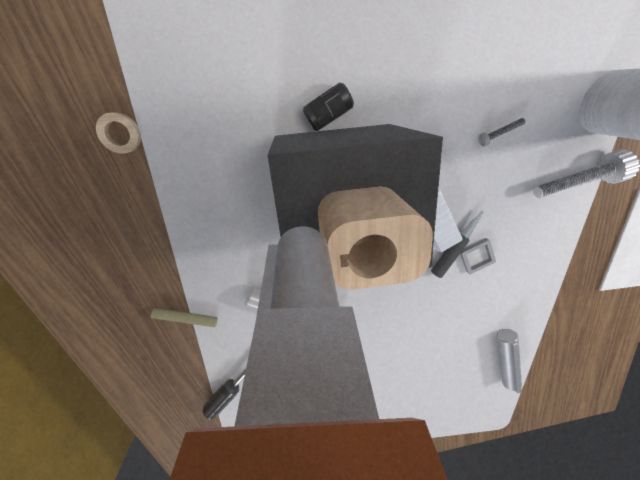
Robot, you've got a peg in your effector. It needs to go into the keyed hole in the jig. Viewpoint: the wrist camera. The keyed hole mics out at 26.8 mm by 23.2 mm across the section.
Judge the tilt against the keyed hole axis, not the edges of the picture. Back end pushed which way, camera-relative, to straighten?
Toward the camera.

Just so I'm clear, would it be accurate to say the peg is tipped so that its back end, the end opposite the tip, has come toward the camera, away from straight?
No

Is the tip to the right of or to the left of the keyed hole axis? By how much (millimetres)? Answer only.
left, 29 mm

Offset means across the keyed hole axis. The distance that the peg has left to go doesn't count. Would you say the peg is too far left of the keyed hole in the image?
Yes

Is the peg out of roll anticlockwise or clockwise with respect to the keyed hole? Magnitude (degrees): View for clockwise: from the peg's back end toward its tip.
clockwise, 5 degrees

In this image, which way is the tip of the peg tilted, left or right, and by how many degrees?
Right, 2 degrees

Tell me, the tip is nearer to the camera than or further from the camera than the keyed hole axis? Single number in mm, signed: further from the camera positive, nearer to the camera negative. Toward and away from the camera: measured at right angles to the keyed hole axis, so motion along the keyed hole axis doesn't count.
-16

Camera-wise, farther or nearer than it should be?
Nearer

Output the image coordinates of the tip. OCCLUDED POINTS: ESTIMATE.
[302, 248]

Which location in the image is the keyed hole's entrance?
[372, 257]

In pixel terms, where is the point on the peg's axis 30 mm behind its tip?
[304, 289]

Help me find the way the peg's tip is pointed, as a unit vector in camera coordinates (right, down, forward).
[-0.07, -0.47, 0.88]

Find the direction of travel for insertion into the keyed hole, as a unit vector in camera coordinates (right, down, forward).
[-0.09, -0.43, 0.90]

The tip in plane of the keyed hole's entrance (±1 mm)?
yes

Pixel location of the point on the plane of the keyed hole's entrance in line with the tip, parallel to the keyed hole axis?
[302, 247]
